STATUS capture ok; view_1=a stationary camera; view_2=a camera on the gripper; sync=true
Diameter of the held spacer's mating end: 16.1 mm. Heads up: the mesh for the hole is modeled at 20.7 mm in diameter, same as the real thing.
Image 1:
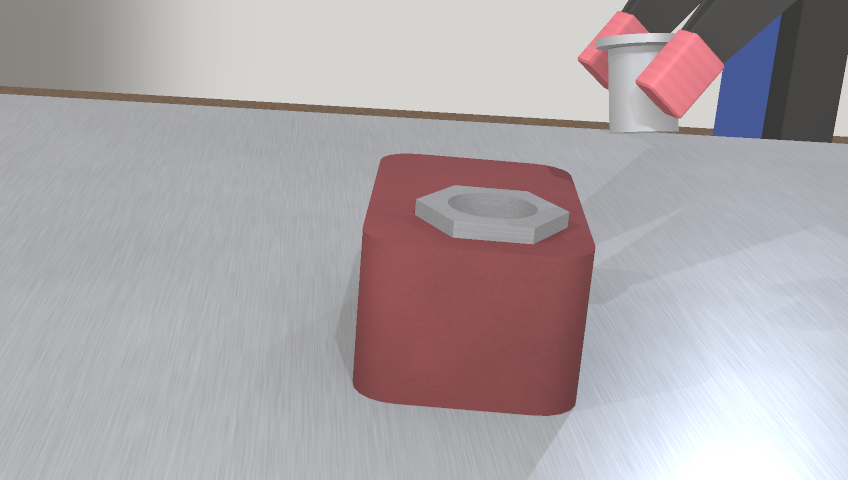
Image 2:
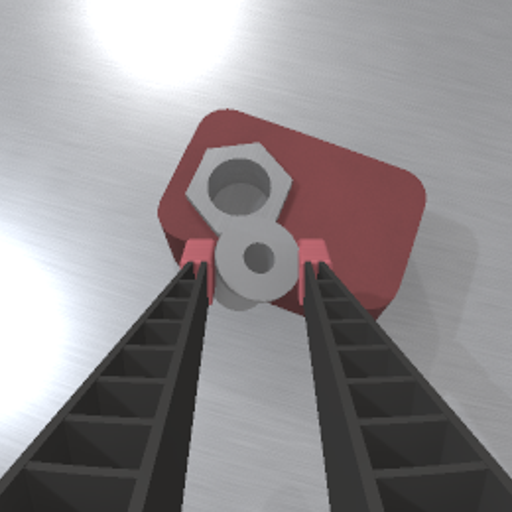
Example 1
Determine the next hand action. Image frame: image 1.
Swing the held spacer's tail end 8 degrees right and 13 degrees to the near side, pivoting on its bottom. Shift the held spacer 32.6 mm left and 18.0 mm to the near side. Then slide it straight in.
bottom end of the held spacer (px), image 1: (643, 132)
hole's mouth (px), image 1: (492, 205)
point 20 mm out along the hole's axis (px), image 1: (501, 119)
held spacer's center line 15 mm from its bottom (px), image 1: (642, 68)
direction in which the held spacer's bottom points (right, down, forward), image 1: [0.03, 1.00, 0.06]
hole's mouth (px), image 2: (239, 186)
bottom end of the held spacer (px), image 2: (237, 283)
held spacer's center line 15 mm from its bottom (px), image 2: (251, 266)
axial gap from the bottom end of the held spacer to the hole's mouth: 16.9 mm
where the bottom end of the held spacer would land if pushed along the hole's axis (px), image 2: (239, 298)
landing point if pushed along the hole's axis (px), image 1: (634, 201)

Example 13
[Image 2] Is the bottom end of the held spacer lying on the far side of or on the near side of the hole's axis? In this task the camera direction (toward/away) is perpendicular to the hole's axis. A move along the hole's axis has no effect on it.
near side
